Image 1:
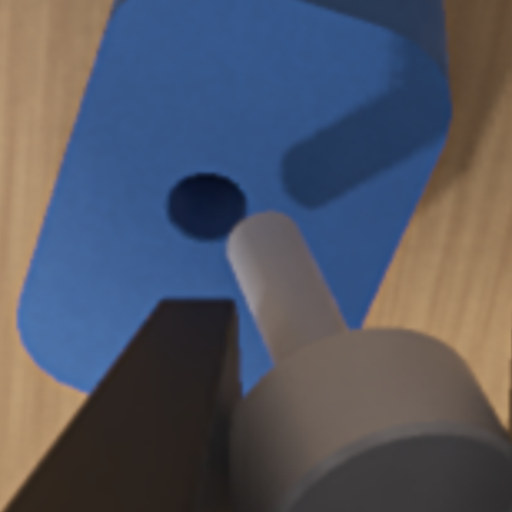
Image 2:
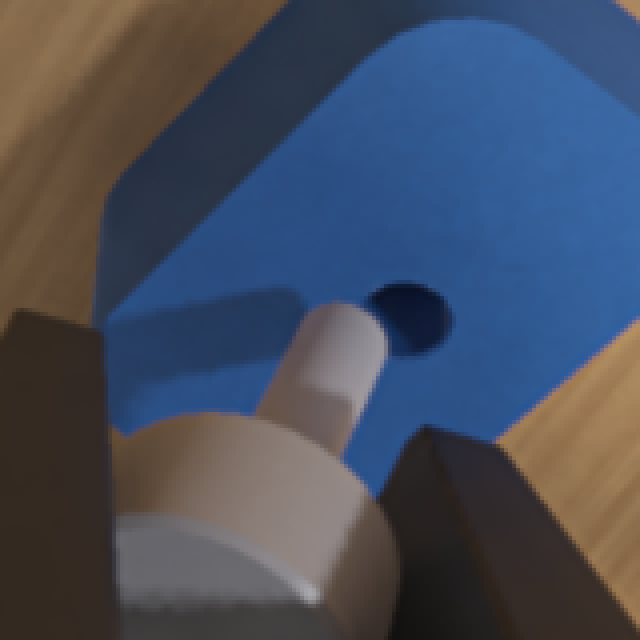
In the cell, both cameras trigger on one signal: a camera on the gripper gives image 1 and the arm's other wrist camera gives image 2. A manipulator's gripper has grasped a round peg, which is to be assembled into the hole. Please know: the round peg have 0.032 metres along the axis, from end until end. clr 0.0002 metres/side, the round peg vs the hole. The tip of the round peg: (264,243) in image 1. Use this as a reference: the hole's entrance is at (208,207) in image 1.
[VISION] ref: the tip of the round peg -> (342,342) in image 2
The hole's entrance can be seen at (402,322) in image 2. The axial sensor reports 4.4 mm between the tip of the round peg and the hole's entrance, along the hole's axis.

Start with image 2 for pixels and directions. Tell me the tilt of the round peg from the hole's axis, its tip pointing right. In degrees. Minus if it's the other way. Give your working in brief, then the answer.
Tip at (342,342)
20 mm back along its center line: (254,524)
If it were straight, that would be at (358,567)
The difference has a component of 99.1 px left
At about 18.24 px/mm, that's 99.1 / 18.24 = 5.4 mm
Its tail end leans asin(5.4 / 20) = 16° that way, so its tip points right
Final answer: +16
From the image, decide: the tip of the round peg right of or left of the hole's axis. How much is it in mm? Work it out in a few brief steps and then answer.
Tip at (342,342), hole at (402,322)
Gap along the axis ≈ 4.4 mm
Pushed straight in, it lands at (339,300)
Its miss has a component of 61.1 px left
Scale that way ≈ 15.35 px/mm
Offset = 61.1 / 15.35 = 4.0 mm
Final answer: Left, 4.0 mm
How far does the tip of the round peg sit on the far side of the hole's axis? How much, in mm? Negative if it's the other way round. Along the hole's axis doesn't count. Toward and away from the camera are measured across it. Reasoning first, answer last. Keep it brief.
Image 2: tip at (342,342), hole at (402,322)
Image 1: tip at (264,243), hole at (208,207)
Let g be the gap along the axis, d the offset away from image 2's camera, and s the offset to the right in image 2
s ≈ -4.0 mm
In image 2 it looks 0.8 mm out along the axis: 0.61 g + 0.79 d + 0.02 s = 0.8
In image 1 it looks 2.0 mm out along the axis: 0.56 g - 0.67 d + 0.49 s = 2.0
Solving: g = 4.4 mm, d = -2.3 mm
Final answer: -2.3
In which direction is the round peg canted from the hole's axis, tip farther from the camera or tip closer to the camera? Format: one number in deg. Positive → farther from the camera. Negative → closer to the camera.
+9
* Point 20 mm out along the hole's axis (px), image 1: (182,372)
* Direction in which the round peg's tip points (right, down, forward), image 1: [-0.31, -0.47, 0.83]
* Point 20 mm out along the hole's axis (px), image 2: (426,535)
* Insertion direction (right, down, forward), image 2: [0.01, -0.52, 0.85]
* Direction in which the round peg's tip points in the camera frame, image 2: [0.29, -0.40, 0.87]
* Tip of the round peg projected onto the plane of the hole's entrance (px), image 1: (267,211)
